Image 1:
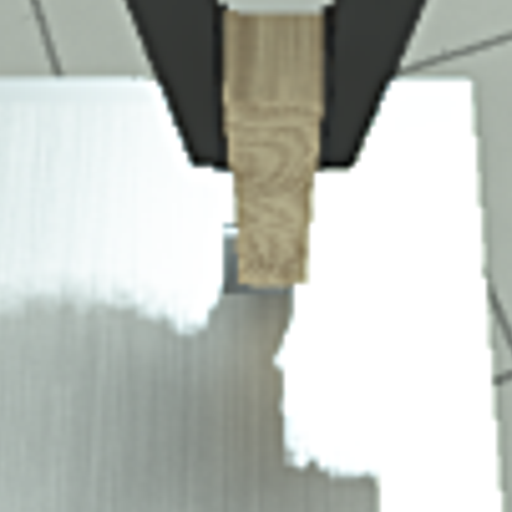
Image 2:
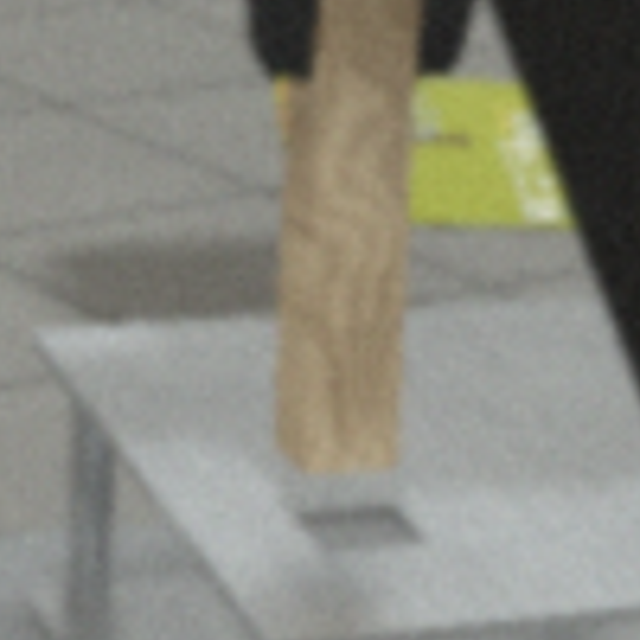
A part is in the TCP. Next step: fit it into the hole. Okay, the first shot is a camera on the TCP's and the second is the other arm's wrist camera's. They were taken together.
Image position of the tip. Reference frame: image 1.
(274, 251)
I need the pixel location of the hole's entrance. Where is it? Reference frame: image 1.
(257, 258)
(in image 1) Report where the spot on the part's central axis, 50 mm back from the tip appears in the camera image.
(273, 115)
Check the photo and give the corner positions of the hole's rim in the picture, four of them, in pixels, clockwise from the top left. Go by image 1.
(221, 223), (293, 223), (293, 293), (220, 293)
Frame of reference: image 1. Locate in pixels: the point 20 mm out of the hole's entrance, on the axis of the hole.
(256, 205)
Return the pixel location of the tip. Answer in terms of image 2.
(335, 457)
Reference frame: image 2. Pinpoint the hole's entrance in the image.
(361, 527)
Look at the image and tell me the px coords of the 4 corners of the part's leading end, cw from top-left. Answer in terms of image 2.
(273, 445), (366, 439), (397, 468), (302, 475)
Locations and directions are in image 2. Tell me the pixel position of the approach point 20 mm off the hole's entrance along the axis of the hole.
(372, 329)
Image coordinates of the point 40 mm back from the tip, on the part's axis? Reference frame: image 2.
(352, 43)
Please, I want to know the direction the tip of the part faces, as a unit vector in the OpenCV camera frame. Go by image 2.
[-0.07, 0.97, 0.22]
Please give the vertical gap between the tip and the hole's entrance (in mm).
6.8 mm
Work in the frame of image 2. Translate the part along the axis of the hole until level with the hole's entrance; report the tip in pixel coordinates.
(331, 524)
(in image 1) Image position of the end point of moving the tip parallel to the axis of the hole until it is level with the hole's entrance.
(274, 268)
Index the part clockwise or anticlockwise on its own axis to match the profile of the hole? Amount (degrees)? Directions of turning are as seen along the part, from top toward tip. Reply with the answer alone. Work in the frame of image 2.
anticlockwise, 1 deg
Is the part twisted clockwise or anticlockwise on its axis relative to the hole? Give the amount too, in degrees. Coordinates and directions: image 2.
clockwise, 1 deg
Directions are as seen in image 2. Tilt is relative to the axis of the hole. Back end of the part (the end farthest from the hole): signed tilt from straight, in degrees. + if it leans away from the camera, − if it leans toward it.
3°
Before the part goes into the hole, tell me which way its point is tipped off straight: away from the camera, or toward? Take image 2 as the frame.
Toward
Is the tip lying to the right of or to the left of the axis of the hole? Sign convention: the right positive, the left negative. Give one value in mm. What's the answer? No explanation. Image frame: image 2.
-2.8
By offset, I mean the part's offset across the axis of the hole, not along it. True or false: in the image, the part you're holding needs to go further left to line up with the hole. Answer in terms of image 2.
False
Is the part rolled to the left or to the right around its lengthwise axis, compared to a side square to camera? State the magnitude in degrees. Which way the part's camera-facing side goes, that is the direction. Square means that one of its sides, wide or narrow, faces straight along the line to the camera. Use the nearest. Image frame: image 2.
Hard to tell from this view: somewhere between 10 deg right and 41 deg right. I'd look again from closer, or from another side.
